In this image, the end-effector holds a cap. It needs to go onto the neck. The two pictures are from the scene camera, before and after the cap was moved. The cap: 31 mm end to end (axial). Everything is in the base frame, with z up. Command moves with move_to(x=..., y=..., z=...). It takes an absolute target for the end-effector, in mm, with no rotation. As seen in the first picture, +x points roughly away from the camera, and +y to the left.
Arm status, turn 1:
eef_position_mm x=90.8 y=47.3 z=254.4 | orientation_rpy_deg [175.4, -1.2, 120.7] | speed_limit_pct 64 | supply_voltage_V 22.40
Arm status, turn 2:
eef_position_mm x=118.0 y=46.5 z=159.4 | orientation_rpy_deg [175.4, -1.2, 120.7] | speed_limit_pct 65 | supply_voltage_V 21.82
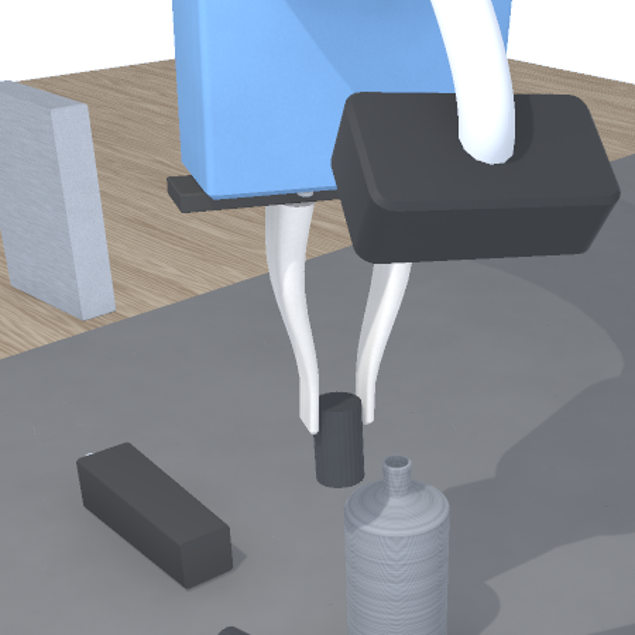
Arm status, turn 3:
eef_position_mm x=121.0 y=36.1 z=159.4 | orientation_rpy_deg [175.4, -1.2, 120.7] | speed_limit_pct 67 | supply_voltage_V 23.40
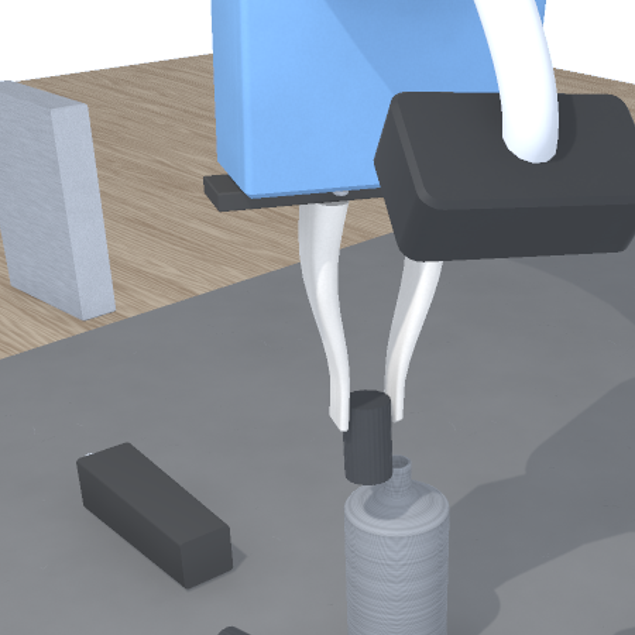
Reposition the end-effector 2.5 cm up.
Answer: move_to(x=121.0, y=36.1, z=184.4)
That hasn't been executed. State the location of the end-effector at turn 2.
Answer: x=118.0 y=46.5 z=159.4
